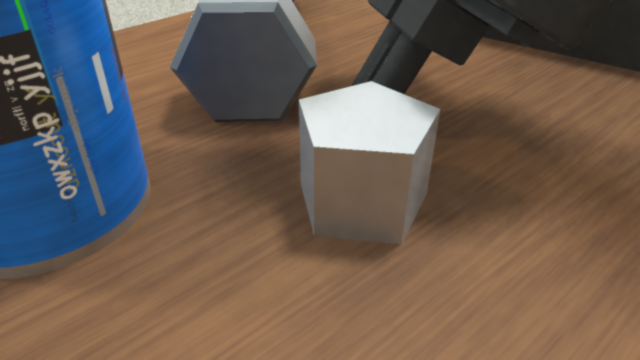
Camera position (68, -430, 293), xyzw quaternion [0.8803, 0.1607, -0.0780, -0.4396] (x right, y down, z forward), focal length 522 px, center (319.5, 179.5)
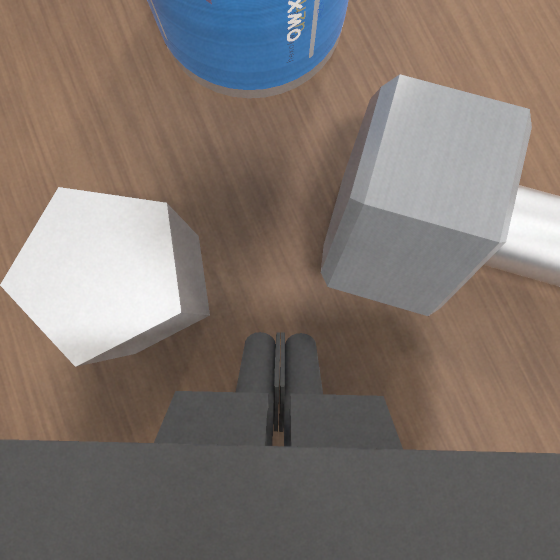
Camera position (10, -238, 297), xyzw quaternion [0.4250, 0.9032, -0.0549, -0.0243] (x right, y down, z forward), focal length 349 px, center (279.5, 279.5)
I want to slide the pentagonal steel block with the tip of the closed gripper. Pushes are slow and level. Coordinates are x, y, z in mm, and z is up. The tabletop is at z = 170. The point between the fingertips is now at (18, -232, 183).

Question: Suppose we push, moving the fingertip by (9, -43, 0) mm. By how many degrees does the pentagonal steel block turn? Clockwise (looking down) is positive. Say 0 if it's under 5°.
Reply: 0

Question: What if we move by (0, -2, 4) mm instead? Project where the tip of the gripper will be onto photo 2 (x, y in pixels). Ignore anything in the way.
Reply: (275, 350)

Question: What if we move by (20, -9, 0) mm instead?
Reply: (218, 382)
